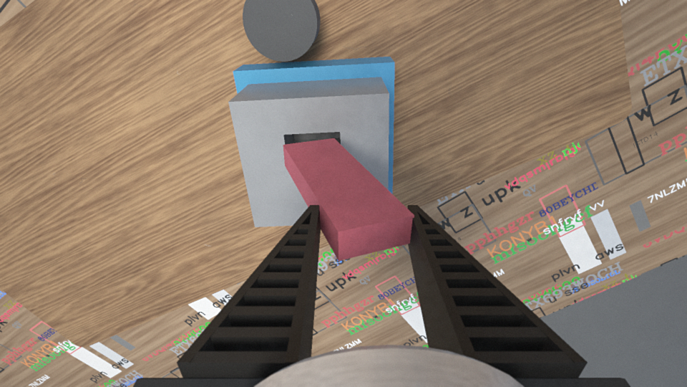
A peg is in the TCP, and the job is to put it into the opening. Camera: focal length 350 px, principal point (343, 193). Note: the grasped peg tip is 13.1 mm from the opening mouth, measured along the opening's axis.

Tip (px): (309, 151)
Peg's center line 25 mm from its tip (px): (324, 171)
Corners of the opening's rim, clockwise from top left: (283, 134), (340, 131), (341, 157), (287, 160)
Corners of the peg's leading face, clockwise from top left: (282, 144), (334, 138), (334, 158), (284, 165)
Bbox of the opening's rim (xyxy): [283, 131, 341, 160]
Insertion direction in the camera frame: [0.00, -0.48, 0.87]
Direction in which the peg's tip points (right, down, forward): [-0.35, -0.45, 0.82]
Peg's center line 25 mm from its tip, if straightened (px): (304, 172)
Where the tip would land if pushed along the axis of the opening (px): (311, 142)

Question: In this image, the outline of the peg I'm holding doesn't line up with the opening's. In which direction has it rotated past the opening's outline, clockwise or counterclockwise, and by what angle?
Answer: Clockwise, 3.0°.

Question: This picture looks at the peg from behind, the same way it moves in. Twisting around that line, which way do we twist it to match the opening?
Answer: Counterclockwise.

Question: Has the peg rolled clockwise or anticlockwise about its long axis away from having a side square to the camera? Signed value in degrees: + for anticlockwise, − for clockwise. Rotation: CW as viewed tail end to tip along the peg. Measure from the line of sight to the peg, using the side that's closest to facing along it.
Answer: -32.6

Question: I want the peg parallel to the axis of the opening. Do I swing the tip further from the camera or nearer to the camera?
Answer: Nearer

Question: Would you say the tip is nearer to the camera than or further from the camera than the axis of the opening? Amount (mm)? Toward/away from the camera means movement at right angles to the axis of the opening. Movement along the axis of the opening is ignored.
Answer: Nearer, 1.9 mm

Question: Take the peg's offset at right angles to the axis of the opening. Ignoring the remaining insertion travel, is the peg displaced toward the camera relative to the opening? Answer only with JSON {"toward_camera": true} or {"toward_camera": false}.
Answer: {"toward_camera": true}

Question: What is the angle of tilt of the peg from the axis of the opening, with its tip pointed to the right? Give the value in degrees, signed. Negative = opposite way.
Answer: -20.1
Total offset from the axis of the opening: 2.2 mm
